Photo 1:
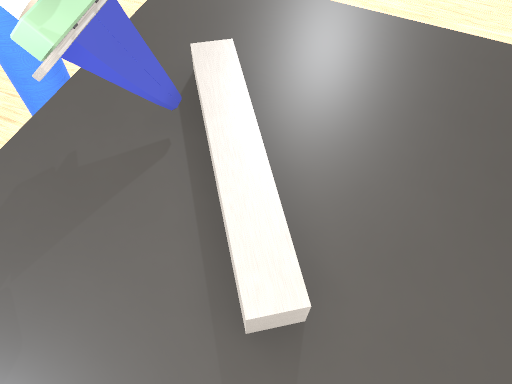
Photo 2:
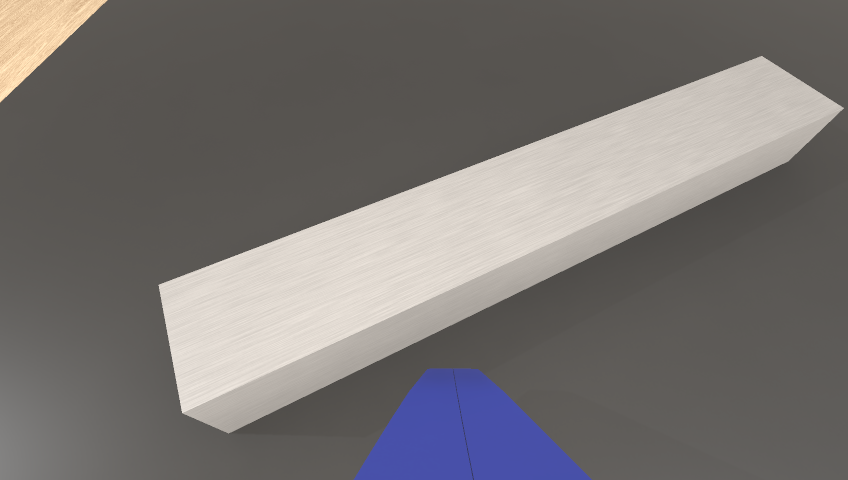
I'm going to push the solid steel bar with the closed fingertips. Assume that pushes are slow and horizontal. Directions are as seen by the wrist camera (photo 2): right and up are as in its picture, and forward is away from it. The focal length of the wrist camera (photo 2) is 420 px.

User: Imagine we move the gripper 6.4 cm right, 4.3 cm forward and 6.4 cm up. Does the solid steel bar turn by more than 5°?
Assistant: No.

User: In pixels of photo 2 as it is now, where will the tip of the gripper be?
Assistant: (606, 180)

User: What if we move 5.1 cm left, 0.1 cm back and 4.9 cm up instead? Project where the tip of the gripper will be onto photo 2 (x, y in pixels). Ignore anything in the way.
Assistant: (278, 209)

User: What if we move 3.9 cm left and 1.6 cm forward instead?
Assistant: (334, 359)

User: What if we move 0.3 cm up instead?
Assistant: (452, 364)
